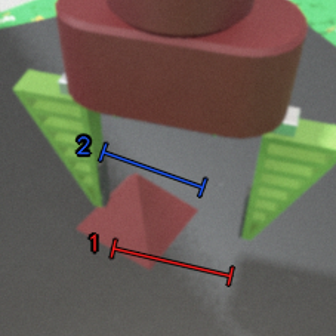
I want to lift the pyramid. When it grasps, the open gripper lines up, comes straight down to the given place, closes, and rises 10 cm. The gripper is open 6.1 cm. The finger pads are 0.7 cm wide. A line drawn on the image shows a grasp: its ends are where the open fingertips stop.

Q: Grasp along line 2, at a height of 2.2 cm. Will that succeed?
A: No
